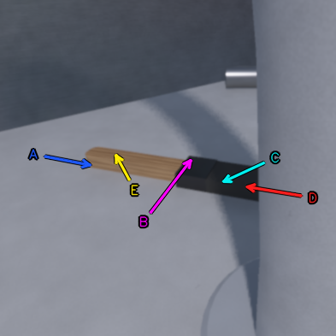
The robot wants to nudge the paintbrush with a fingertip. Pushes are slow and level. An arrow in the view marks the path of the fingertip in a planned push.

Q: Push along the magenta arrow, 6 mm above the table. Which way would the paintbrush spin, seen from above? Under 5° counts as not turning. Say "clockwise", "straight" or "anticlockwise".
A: anticlockwise
